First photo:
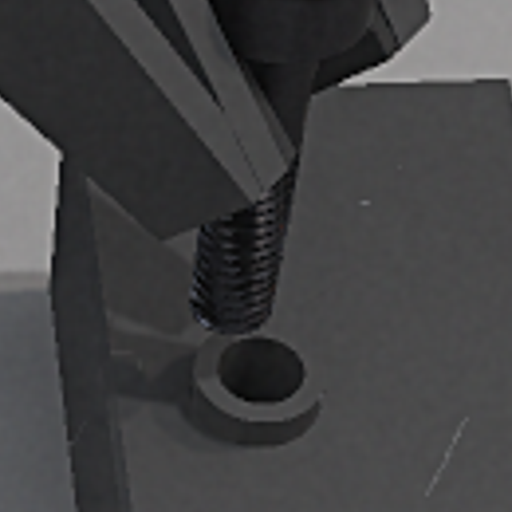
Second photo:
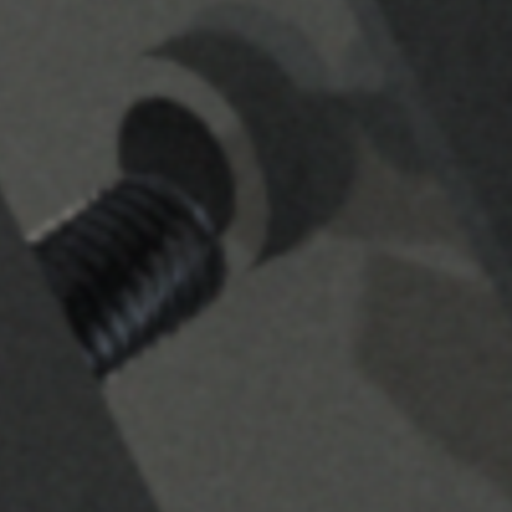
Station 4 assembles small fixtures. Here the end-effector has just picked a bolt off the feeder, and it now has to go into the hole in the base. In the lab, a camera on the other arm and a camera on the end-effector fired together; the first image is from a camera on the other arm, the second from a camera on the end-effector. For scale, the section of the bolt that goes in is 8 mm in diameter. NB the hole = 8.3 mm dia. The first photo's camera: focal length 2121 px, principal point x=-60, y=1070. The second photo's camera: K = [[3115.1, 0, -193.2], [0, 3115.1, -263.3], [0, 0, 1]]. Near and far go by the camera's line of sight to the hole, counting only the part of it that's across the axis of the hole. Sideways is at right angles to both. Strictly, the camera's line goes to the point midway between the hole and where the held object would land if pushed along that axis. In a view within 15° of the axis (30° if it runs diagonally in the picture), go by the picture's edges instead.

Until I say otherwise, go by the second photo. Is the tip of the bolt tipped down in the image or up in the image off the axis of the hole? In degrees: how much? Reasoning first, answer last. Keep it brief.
Tip at x=168, y=239
10 mm back along its center line: x=37, y=330
If it were straight, that would be at x=28, y=313
The difference has a component of 19.1 px down in the image
At about 21.14 px/mm, that's 19.1 / 21.14 = 0.9 mm
Its back end leans asin(0.9 / 10) = 5° that way, so its tip points up in the image
Answer: Up, 5 degrees
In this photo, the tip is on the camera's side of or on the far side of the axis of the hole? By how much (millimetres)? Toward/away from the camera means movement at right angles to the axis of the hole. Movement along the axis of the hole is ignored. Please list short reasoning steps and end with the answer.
The second photo: tip at x=168, y=239, hole at x=175, y=171
The first photo: tip at x=230, y=308, hole at x=260, y=370
Let g be the gap along the axis, d the offset away from the second photo's camera, and s the offset downward in the second photo
s ≈ 2.9 mm
In the second photo it looks 1.9 mm out along the axis: 0.76 g + 0.66 d - 0.01 s = 1.9
In the first photo it looks -4.0 mm across the axis (right is positive): 0.95 d - 0.32 s = -4.0
Solving: g = 5.3 mm, d = -3.2 mm
Answer: Camera's side, 3.2 mm
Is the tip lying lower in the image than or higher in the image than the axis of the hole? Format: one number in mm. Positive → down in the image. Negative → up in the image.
2.9
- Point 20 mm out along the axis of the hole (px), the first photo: x=296, y=204
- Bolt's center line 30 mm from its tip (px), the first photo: x=278, y=7
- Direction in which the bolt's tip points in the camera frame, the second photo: [0.70, -0.34, 0.63]
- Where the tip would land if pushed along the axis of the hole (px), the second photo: x=238, y=202
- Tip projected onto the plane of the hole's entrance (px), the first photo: x=222, y=349
